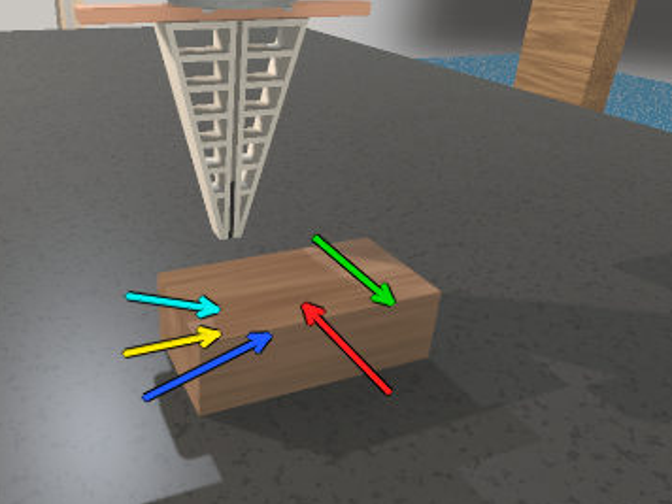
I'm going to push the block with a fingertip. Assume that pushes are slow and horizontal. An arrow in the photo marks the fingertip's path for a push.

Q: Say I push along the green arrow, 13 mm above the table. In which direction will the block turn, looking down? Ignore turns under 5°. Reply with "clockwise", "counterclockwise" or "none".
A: clockwise
